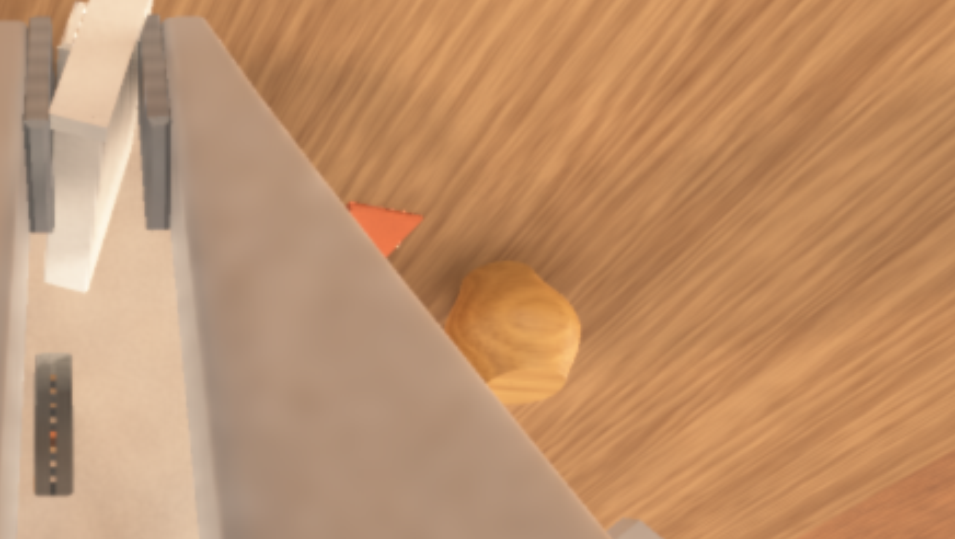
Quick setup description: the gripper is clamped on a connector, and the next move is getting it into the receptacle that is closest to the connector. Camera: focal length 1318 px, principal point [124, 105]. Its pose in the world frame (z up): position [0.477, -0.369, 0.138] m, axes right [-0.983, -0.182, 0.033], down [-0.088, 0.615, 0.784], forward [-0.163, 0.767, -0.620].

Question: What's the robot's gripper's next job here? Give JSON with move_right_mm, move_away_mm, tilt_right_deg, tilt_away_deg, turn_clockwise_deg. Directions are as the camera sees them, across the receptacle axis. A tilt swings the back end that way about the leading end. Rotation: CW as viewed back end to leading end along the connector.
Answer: {"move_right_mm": -3.7, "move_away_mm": -2.9, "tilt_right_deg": -2, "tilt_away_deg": 0, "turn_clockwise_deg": -16}
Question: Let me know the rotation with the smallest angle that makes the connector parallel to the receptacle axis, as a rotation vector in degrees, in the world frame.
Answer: [0, 0, 2]
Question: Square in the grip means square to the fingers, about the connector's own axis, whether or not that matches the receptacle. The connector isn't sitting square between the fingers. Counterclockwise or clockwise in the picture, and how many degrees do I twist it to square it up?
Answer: Counterclockwise, 16°
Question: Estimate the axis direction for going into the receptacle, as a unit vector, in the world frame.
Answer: [-0.14, 0.99, 0.00]
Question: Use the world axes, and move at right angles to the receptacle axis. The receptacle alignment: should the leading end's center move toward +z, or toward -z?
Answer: +z
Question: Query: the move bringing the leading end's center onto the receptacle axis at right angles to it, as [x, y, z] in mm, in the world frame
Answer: [3.7, 0.5, 2.8]
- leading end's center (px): [89, 211]
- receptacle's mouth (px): [53, 422]
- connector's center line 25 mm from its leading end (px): [106, 53]
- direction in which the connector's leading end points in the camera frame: [-0.08, 0.62, 0.78]
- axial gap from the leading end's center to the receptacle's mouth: 0.044 m
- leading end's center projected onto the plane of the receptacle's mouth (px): [82, 401]
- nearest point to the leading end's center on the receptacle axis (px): [52, 235]
